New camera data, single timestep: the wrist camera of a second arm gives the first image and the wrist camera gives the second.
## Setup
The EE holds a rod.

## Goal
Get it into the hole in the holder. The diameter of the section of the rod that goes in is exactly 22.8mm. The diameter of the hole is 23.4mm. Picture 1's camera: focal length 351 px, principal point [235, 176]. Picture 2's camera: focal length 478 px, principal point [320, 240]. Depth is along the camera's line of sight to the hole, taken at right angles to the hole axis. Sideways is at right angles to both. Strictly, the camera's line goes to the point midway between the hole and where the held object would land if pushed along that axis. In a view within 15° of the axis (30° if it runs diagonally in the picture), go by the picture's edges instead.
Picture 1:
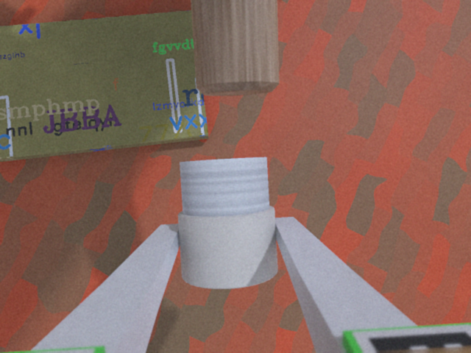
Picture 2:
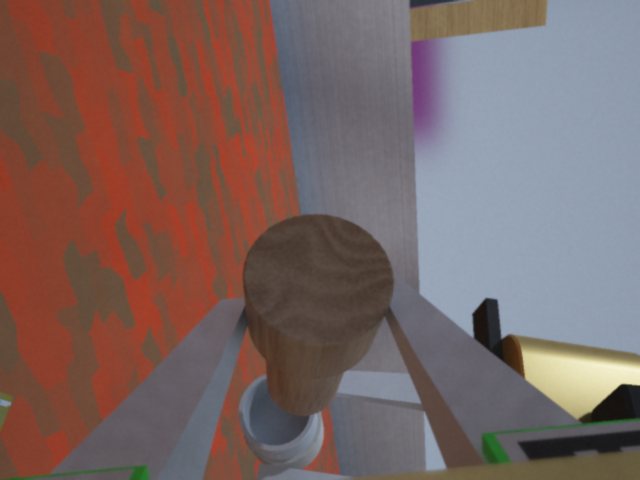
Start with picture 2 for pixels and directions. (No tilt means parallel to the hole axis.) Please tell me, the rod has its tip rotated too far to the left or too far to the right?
Too far to the left.

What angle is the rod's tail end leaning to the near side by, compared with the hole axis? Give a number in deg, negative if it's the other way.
3

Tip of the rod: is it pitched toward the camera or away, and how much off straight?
Away, 3°

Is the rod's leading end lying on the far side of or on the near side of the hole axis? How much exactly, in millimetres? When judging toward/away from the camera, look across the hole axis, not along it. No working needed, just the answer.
Far side, 0.2 mm

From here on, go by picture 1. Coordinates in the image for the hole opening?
[223, 159]

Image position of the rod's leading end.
[237, 93]

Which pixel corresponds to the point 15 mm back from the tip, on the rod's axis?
[235, 36]

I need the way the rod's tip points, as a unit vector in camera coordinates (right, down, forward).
[0.05, 0.99, 0.16]

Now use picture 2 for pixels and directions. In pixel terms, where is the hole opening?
[276, 409]

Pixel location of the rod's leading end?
[302, 380]

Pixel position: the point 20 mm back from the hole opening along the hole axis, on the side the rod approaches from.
[268, 391]

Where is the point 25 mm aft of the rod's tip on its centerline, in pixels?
[307, 351]

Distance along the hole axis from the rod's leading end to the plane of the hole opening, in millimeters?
18.0 mm

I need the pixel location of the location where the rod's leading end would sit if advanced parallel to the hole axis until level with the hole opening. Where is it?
[306, 397]

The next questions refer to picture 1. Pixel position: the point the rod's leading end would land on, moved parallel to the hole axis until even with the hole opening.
[241, 158]

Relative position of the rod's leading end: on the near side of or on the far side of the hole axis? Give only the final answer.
Near side
